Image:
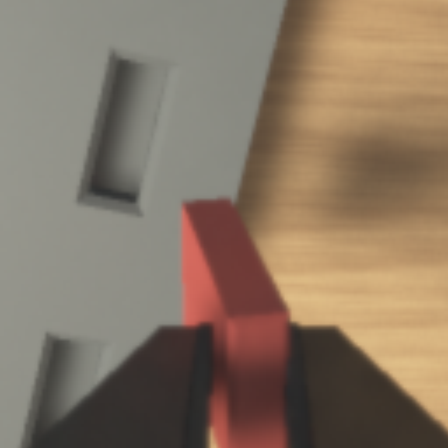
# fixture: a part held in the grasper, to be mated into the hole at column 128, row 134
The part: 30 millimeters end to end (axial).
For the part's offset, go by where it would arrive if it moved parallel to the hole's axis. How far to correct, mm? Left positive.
9 mm
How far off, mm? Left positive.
-9 mm
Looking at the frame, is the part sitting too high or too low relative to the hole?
Too low
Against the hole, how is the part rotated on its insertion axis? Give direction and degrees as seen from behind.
Anticlockwise 15°
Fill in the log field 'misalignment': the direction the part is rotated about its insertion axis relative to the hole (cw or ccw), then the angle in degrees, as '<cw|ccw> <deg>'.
ccw 15
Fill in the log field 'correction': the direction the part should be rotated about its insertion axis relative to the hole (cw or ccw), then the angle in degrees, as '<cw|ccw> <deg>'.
cw 15
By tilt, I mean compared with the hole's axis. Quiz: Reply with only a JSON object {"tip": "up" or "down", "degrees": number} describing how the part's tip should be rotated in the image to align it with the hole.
{"tip": "down", "degrees": 6}
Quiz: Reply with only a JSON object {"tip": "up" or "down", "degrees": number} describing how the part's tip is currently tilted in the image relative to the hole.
{"tip": "up", "degrees": 6}
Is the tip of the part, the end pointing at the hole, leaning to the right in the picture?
No
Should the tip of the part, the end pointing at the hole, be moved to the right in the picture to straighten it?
Yes
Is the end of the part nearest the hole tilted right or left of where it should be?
left
